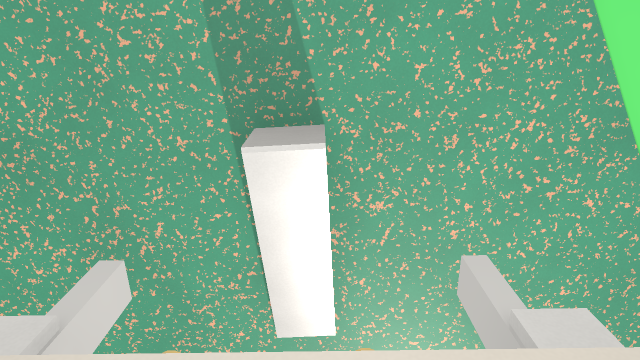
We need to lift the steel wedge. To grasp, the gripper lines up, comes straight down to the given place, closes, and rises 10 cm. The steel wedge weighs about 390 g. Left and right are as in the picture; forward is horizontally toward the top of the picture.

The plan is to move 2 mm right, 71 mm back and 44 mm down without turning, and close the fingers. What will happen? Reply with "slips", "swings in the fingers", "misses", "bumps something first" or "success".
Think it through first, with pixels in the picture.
Open fingertips: (197, 351) and (416, 348)
Their height above the table: 6 mm
Way in: clear.
Between the pads: nothing. They close 2 mm short of it.
Answer: misses

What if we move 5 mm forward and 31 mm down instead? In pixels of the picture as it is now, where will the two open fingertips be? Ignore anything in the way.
(162, 223) and (434, 219)

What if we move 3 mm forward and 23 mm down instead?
(154, 236) and (439, 232)

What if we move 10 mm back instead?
(133, 304) and (454, 300)

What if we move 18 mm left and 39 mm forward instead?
(46, 165) and (412, 159)
